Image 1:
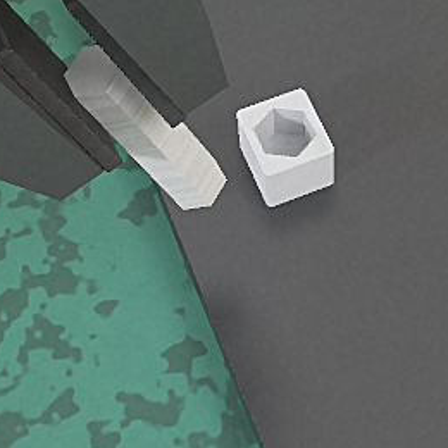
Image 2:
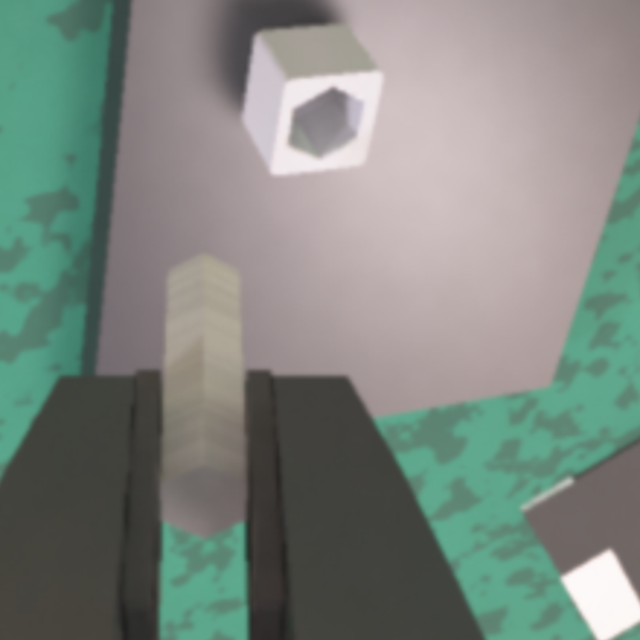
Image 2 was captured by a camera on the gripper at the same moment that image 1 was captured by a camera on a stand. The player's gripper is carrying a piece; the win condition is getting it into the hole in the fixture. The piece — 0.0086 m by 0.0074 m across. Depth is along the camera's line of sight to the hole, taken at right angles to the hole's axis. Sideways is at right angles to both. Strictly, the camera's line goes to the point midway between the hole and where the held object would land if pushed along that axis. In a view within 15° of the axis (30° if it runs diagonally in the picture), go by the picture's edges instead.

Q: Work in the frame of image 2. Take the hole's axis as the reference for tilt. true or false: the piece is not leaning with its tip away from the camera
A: false
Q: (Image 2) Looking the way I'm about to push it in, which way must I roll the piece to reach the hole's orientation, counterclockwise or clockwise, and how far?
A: Clockwise, 5°.
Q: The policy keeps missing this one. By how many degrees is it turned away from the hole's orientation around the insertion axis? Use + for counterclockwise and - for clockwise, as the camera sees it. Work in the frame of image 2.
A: 5°
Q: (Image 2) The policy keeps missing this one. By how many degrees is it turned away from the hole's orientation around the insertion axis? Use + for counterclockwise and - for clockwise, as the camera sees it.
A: 5°
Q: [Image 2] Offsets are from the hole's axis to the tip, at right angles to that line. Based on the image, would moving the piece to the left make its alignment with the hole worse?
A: Yes
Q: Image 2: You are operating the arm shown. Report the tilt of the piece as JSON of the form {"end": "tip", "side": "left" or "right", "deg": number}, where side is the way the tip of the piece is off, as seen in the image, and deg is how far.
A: {"end": "tip", "side": "right", "deg": 13}
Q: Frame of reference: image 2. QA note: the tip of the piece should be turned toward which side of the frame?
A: Left
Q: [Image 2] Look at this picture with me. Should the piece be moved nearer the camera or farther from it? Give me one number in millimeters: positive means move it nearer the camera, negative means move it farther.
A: +1 mm
